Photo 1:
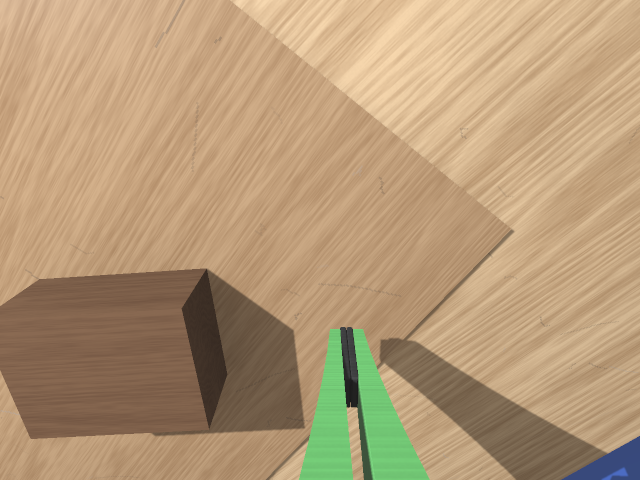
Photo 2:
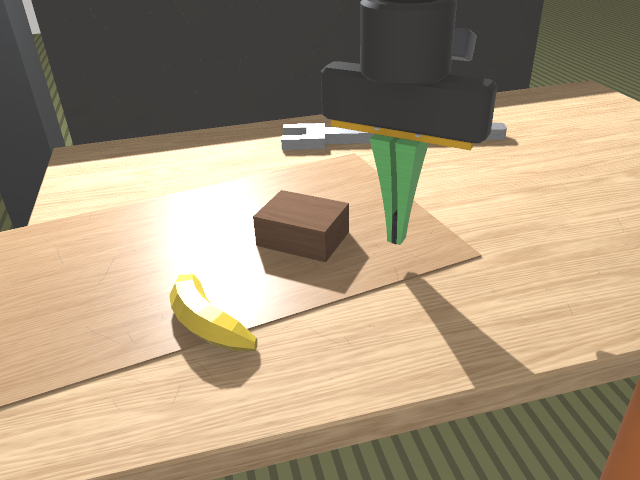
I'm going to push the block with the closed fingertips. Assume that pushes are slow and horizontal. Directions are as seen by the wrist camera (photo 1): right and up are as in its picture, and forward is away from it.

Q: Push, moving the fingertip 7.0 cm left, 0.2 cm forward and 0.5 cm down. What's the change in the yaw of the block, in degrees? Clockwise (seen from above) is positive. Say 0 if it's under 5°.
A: 0
